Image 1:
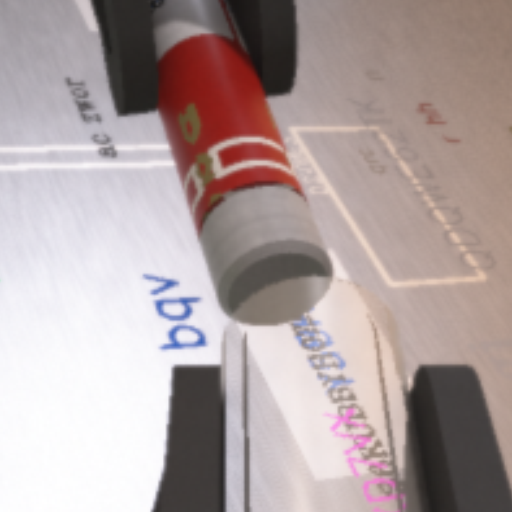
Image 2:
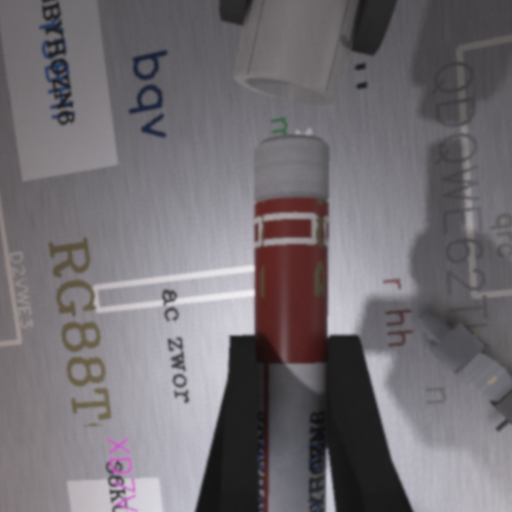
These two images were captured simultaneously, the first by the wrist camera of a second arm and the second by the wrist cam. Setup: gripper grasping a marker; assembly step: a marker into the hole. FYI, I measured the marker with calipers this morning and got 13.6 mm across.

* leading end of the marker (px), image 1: (277, 290)
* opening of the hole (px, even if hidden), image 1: (310, 347)
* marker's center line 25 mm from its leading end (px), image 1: (227, 149)
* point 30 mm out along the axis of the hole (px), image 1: (298, 198)
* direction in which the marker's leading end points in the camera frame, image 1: [0.23, 0.79, -0.57]
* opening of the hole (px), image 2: (285, 90)
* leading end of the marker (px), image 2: (291, 143)
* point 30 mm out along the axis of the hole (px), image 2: (247, 256)
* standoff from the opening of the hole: 0.86 cm
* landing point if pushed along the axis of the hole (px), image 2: (303, 93)
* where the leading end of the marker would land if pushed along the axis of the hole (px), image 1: (280, 338)
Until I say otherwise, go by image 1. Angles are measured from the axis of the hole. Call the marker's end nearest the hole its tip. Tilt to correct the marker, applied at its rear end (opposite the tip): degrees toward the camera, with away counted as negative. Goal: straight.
-11.2°
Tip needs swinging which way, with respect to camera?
Toward the camera.
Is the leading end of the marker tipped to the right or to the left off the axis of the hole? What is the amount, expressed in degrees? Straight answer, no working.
12.2° right
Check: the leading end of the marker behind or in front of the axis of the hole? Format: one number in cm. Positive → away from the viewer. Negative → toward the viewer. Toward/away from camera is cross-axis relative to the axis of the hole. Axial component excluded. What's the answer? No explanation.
-0.15
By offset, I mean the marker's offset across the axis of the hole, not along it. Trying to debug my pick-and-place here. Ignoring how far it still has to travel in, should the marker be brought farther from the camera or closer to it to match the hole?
Farther
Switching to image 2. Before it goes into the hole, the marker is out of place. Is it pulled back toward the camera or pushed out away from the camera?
Pulled back
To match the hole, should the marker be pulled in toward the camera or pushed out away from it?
Pushed out
